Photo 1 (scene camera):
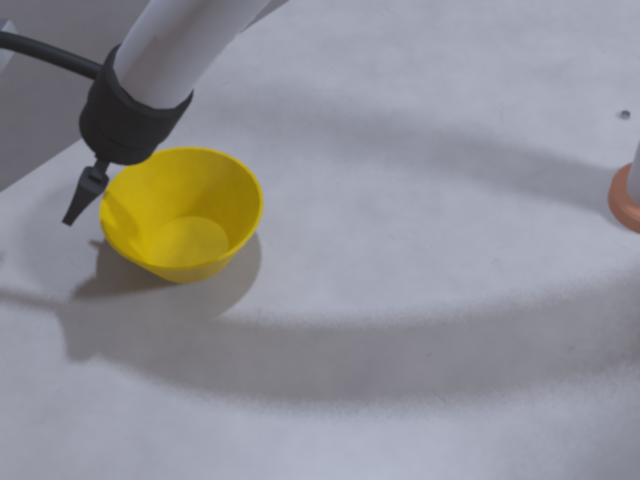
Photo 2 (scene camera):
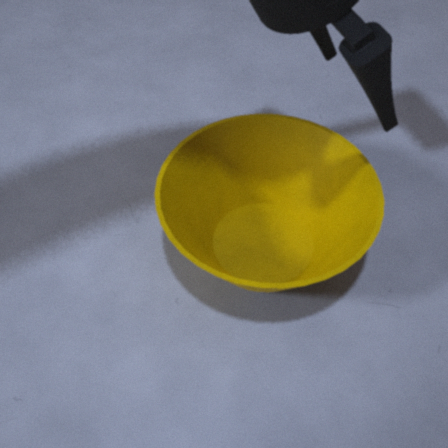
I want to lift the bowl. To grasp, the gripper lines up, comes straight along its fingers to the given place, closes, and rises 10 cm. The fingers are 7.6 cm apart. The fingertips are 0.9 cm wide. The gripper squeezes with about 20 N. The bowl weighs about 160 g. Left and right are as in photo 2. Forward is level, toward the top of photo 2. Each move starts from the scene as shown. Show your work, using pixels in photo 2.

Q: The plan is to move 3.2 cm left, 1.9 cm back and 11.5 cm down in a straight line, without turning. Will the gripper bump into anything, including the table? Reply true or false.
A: Path of the gripper's tip: (359, 89) to (294, 217)
Height above the table: 10.2 cm to -1.3 cm
After 5.1 cm, a finger hits the bowl at (360, 185).
Answer: true

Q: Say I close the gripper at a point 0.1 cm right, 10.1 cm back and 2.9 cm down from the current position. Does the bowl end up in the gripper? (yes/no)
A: Open fingertips: (346, 191) and (413, 289)
Their height above the table: 7.3 cm
Way in: clear.
Between the pads: nothing. They close 0.8 cm short of it.
Answer: no

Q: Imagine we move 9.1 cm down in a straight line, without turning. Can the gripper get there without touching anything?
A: Path of the gripper's tip: (359, 89) to (335, 181)
Height above the table: 10.2 cm to 1.0 cm
After 3.6 cm, a finger hits the bowl at (372, 169).
Answer: No.
